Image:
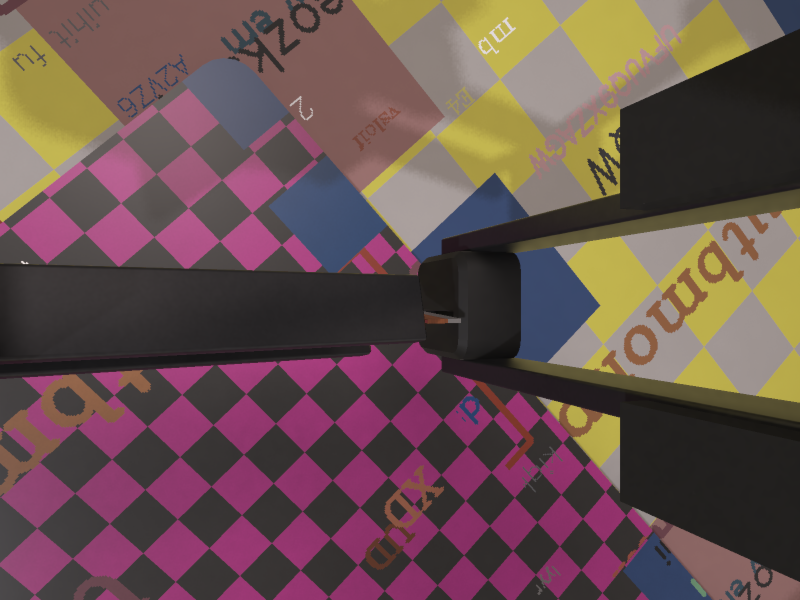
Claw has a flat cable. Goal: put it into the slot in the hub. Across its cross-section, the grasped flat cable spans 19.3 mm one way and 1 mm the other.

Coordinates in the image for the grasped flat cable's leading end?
x=435, y=315
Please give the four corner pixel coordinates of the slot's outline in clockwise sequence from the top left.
x=424, y=310, x=452, y=311, x=452, y=320, x=424, y=318
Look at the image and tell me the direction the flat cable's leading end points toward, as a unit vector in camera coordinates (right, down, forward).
[0.81, -0.01, 0.59]
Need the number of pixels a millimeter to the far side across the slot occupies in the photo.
1.4
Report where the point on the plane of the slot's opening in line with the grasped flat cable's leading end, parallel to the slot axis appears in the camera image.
x=449, y=315
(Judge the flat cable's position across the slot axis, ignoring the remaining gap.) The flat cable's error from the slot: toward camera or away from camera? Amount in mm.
Toward camera, 8 mm.
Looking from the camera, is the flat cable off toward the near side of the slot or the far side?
Near side
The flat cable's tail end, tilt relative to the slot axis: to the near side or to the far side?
near side
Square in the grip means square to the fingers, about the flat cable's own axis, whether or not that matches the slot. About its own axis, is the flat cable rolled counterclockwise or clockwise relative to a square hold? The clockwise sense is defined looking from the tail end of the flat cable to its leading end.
clockwise
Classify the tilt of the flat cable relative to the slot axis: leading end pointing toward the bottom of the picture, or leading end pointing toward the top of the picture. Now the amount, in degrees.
1° up
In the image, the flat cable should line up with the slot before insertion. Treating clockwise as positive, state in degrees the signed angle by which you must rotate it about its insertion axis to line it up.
-7°
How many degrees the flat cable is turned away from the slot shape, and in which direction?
7° clockwise
